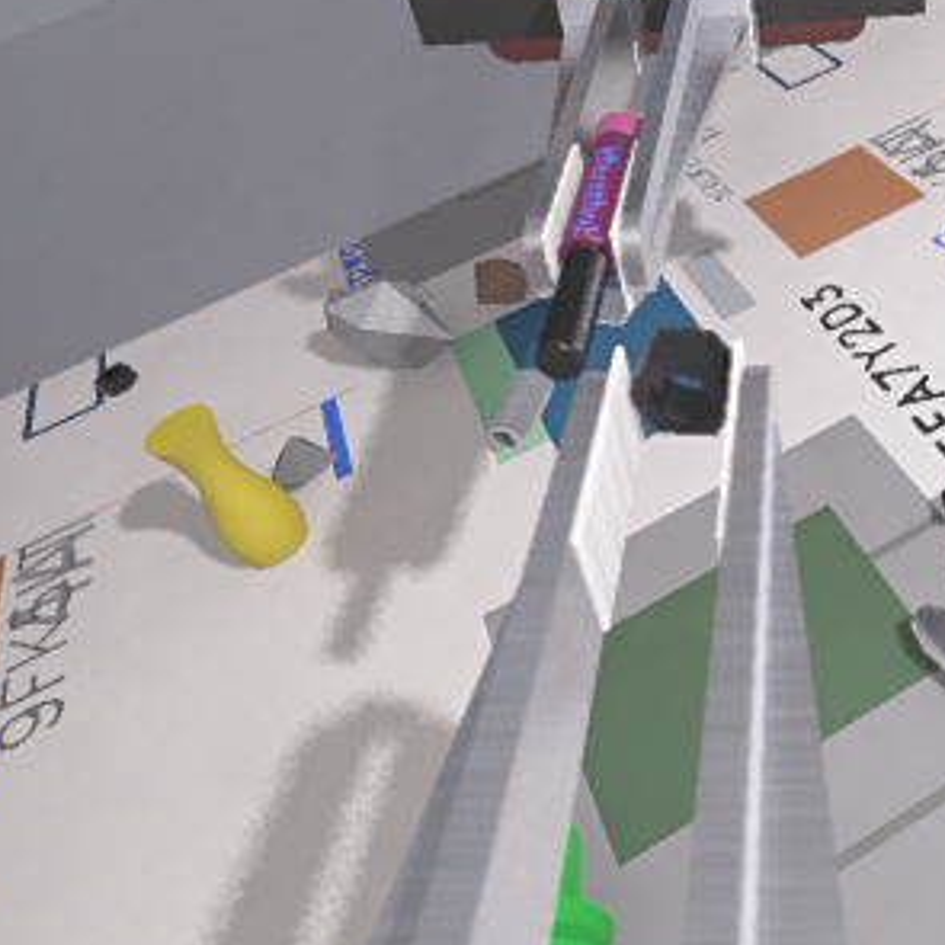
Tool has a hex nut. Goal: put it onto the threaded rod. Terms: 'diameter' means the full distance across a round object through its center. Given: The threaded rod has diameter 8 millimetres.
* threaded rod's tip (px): (558, 364)
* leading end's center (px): (692, 364)
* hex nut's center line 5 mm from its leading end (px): (684, 390)
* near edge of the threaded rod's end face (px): (561, 345)
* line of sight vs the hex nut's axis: 45 deg
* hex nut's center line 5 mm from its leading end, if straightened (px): (688, 390)
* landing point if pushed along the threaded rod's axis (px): (702, 290)
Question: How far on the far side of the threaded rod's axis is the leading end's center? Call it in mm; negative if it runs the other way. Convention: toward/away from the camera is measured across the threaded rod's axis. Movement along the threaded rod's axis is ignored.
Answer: -19.9
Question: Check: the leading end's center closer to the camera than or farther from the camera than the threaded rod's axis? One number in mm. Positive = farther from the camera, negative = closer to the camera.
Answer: -19.9
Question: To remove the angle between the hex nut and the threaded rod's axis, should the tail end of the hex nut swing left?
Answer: no
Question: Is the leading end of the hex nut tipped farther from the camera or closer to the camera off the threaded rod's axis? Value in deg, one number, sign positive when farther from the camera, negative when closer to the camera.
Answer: -3
